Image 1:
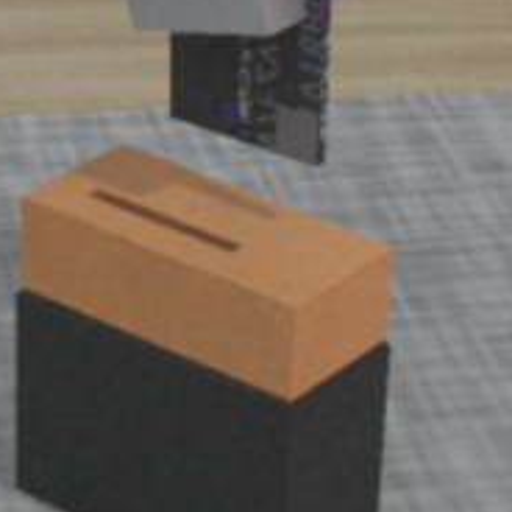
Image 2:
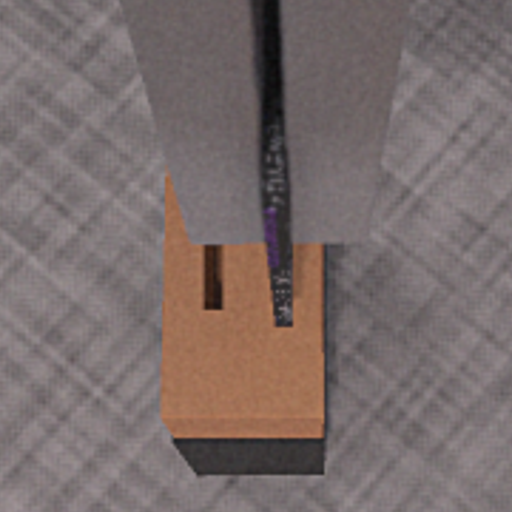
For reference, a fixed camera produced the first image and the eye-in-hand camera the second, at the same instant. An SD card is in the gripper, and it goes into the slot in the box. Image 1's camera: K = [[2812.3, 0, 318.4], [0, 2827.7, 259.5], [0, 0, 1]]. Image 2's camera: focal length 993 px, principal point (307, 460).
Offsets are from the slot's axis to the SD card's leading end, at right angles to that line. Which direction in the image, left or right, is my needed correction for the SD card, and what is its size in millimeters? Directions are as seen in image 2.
Left, 8.6 mm
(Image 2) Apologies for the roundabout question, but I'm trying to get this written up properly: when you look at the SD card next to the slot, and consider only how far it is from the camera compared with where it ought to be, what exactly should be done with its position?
Move it farther from the camera
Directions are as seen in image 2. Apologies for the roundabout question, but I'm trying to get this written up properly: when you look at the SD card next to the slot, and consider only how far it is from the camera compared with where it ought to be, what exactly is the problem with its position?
It's too close to the camera
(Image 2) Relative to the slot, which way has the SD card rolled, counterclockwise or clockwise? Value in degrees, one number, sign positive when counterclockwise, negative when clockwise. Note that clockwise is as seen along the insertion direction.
0
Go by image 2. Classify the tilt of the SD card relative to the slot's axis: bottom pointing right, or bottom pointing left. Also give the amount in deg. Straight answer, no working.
0 deg
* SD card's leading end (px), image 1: (246, 140)
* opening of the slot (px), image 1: (162, 220)
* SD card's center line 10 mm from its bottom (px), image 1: (247, 69)
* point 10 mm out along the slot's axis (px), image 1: (164, 150)
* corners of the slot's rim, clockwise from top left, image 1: (84, 194), (97, 188), (243, 245), (230, 253)
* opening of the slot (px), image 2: (213, 221)
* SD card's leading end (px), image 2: (284, 234)
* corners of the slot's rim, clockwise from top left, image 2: (205, 136), (224, 136), (222, 310), (202, 310)
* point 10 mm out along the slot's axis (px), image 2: (206, 189)
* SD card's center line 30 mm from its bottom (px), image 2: (274, 99)
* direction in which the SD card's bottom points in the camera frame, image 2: [0.01, 0.19, 0.98]
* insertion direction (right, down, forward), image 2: [0.01, 0.17, 0.99]
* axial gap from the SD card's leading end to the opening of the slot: 9.9 mm
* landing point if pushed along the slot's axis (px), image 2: (286, 263)
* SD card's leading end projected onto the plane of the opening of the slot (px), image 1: (243, 208)
